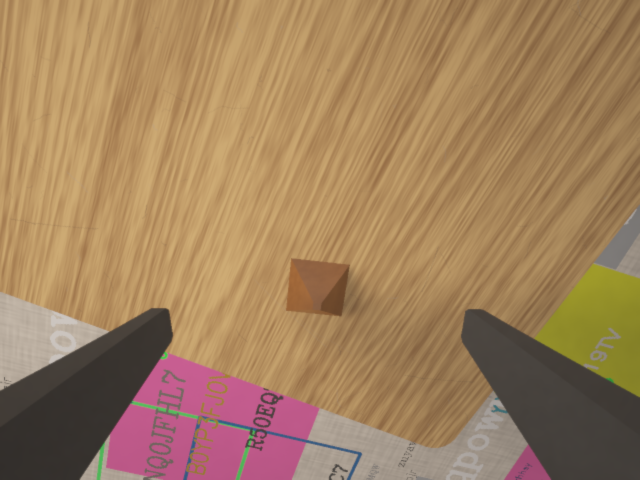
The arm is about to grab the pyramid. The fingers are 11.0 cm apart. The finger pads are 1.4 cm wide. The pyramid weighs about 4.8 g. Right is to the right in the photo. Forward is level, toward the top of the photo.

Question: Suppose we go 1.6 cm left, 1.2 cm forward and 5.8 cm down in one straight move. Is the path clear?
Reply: No
